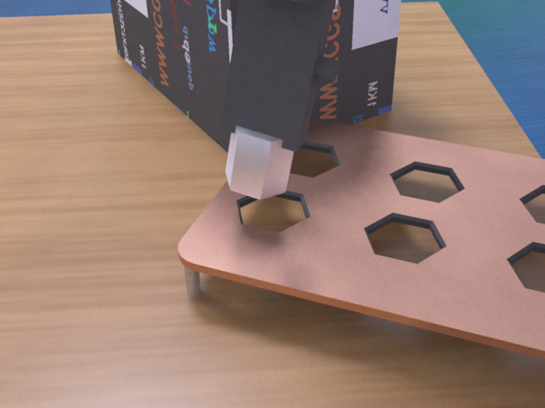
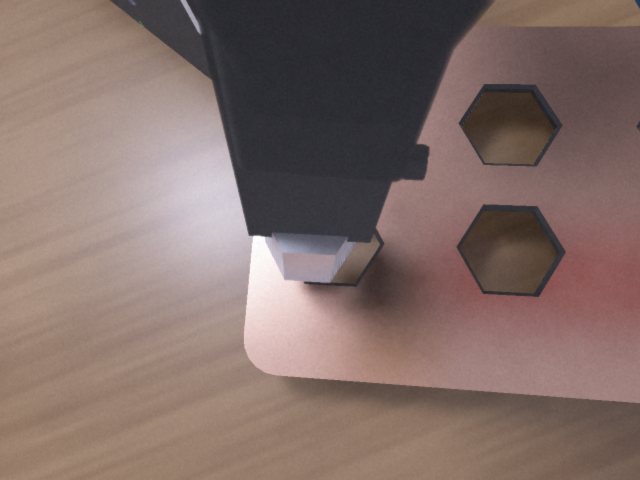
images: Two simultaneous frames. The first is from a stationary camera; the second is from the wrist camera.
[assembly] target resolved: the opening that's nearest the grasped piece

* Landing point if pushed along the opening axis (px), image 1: [255, 212]
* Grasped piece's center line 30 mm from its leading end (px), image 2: [312, 195]

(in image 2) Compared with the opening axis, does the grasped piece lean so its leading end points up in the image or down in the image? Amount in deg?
Down, 8.6 deg
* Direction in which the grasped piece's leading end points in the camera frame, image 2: [-0.04, 0.36, 0.93]

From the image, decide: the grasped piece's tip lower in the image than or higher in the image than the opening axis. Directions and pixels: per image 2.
Lower

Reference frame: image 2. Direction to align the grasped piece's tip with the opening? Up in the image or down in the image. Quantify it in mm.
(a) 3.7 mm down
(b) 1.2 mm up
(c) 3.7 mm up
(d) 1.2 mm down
c
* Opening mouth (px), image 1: [272, 208]
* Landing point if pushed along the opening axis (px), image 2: [314, 254]
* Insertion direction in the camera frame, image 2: [0.11, 0.21, 0.97]
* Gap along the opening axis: 12.2 mm
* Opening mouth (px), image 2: [333, 241]
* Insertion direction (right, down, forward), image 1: [0.02, 0.81, 0.58]
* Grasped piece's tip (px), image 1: [254, 183]
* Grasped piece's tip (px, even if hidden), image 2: [309, 246]

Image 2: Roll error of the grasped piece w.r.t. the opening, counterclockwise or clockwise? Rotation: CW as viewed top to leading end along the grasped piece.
Counterclockwise

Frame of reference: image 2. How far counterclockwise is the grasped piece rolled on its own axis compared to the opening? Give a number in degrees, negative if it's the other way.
1.6

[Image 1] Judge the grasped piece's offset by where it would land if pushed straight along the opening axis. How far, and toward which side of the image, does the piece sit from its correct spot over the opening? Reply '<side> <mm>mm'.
left 6.1mm

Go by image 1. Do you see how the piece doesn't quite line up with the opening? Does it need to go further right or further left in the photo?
It needs to go further right.

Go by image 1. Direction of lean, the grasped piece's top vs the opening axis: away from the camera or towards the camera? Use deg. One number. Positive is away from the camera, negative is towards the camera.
5.6

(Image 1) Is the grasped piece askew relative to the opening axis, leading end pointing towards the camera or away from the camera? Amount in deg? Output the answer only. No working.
Towards, 5.6 deg
